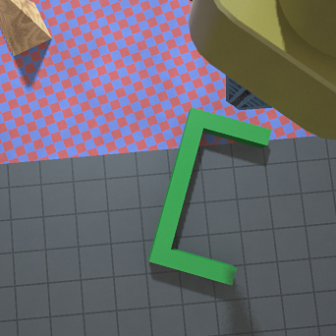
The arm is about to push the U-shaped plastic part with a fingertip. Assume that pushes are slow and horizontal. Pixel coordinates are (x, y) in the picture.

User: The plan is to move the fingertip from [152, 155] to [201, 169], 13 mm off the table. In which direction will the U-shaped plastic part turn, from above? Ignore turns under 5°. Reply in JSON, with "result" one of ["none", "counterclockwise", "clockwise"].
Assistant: {"result": "clockwise"}
